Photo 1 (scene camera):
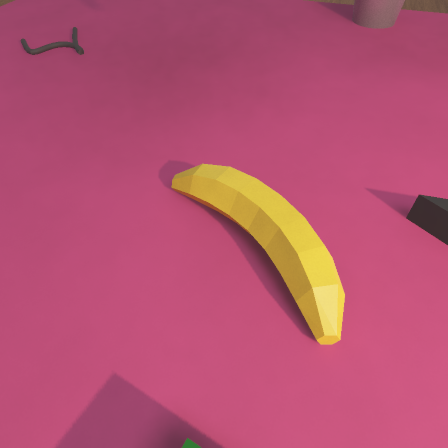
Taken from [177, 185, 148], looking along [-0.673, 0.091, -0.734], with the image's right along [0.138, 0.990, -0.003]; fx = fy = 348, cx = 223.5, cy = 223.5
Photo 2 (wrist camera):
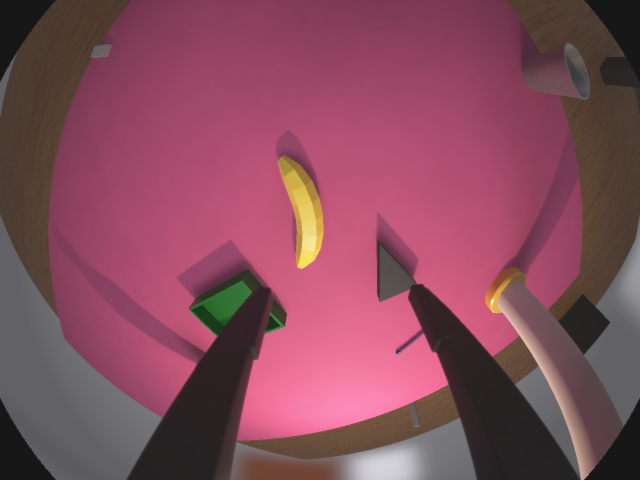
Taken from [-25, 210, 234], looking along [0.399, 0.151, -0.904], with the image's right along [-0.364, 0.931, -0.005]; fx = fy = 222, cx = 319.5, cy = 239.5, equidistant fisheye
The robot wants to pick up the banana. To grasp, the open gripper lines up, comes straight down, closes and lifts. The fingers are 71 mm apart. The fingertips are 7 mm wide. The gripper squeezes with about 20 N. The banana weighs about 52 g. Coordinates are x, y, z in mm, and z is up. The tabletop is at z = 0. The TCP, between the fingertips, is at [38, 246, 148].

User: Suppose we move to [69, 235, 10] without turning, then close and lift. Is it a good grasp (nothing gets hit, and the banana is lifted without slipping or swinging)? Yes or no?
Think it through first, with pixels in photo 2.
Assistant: Open fingertips: [279, 232] and [343, 231]
Their height above the table: 10 mm
Way in: clear.
The fingers overlap it by 16 mm from their tips.
Width at the pads: 29 mm
Once gripped, the pads press on it head-on.
Weight: about 52 g
Center of mass: [304, 216], 18 mm horizontally from the middle of where it's gripped
The pads can hold that.
Answer: Yes

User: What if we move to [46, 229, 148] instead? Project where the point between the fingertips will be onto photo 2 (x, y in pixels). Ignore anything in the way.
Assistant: [305, 297]

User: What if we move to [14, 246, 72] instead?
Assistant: [346, 207]
